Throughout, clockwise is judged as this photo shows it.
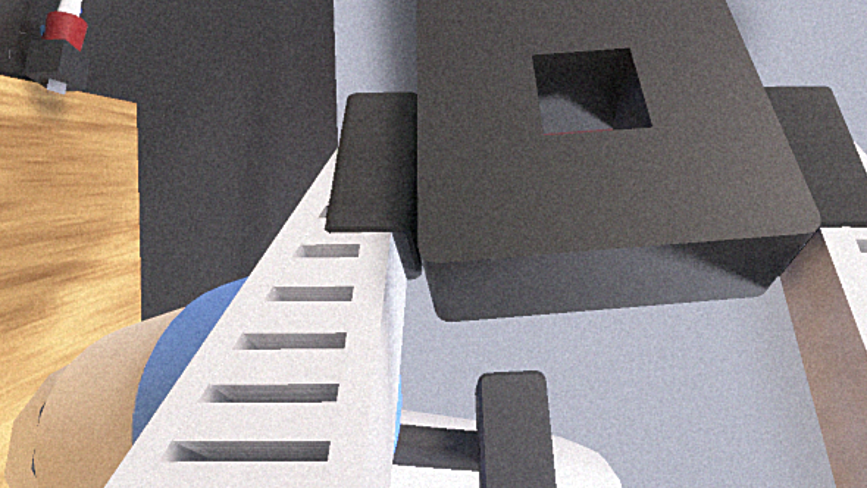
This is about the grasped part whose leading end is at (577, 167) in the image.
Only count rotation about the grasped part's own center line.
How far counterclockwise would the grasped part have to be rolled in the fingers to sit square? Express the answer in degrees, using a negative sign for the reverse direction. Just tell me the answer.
-4
